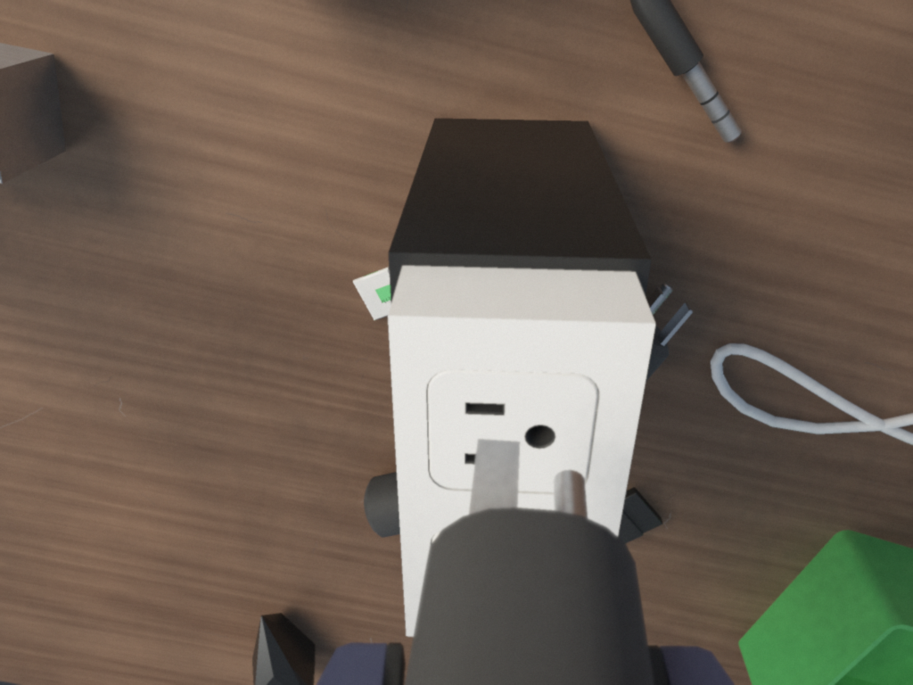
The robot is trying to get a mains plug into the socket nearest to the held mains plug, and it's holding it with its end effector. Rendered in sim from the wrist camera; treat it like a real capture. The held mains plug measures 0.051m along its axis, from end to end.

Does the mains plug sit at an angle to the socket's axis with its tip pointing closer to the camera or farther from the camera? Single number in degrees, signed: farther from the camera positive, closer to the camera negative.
0
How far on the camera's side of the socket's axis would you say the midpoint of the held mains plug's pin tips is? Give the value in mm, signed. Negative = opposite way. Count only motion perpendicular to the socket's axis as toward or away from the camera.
13.2
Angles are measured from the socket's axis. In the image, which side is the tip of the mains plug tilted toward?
Right
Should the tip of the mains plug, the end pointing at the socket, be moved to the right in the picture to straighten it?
No
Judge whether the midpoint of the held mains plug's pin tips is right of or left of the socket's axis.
right
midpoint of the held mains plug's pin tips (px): (530, 476)
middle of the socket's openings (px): (510, 435)
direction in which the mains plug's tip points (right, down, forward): [0.09, -0.52, 0.85]
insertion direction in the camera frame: [0.05, -0.52, 0.85]
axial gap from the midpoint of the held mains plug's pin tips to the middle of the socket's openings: 26.2 mm
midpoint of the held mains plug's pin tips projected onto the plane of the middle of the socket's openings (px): (525, 380)
